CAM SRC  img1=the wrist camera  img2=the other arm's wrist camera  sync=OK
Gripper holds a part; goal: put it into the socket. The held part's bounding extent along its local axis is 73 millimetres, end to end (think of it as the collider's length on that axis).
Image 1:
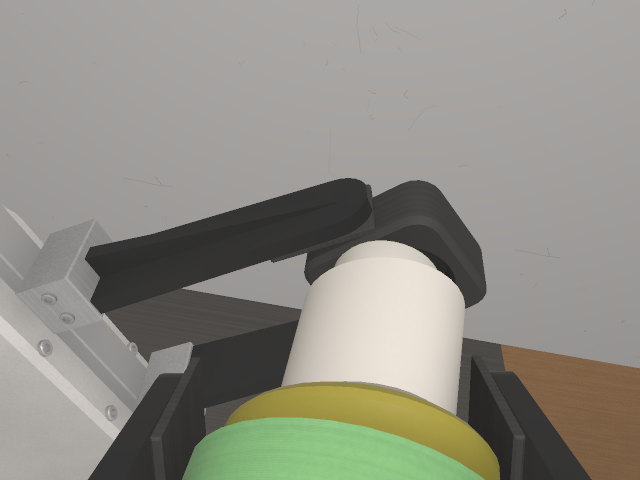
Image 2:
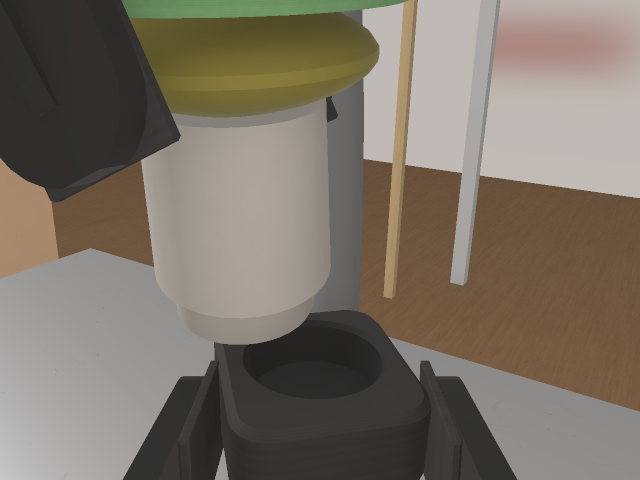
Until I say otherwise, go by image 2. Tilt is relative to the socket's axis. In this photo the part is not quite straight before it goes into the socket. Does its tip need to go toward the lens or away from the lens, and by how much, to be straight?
Toward the lens, 6°
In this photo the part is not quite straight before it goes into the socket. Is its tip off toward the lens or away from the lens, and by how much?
Away from the lens, 6°
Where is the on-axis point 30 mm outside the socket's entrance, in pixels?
[319, 215]
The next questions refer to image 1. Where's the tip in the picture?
[387, 279]
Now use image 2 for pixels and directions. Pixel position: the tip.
[246, 306]
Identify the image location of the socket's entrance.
[315, 355]
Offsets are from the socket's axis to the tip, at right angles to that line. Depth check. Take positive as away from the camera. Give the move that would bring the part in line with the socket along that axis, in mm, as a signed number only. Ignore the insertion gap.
-1
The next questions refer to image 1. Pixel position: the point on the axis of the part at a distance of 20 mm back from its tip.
[375, 343]
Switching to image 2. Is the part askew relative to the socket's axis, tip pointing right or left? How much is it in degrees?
3 degrees right
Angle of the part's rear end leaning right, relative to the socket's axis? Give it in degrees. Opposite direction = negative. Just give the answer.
-3
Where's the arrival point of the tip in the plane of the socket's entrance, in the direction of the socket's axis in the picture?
[247, 351]
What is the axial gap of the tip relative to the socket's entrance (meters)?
0.010
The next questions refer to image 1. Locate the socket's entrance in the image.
[400, 285]
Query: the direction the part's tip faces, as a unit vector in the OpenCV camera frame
[0.21, -0.66, 0.72]
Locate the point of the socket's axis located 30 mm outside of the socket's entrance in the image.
[400, 379]
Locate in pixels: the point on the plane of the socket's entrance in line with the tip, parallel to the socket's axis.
[388, 249]
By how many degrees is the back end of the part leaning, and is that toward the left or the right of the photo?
6°, toward the left.
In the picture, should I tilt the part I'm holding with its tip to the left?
Yes
